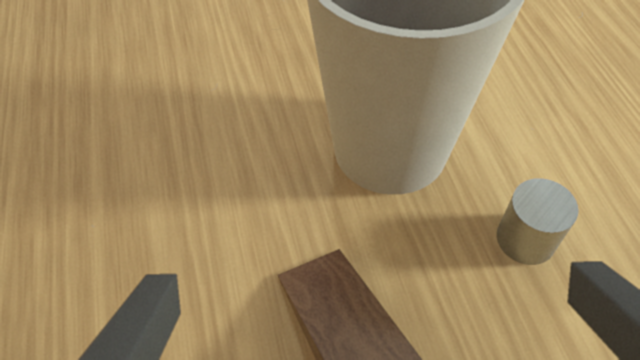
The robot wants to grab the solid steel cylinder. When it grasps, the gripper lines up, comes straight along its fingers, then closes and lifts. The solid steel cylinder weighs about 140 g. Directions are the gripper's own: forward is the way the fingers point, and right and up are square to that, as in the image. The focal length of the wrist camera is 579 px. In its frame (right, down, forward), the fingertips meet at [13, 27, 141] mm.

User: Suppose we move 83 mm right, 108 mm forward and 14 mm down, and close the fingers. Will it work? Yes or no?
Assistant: Yes

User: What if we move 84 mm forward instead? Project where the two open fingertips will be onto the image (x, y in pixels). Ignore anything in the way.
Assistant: [229, 195] and [476, 188]

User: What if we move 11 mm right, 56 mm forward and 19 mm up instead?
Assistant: [246, 165] and [535, 156]

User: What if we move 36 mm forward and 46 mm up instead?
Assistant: [193, 89] and [528, 79]

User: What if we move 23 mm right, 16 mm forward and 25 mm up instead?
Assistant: [274, 176] and [639, 165]
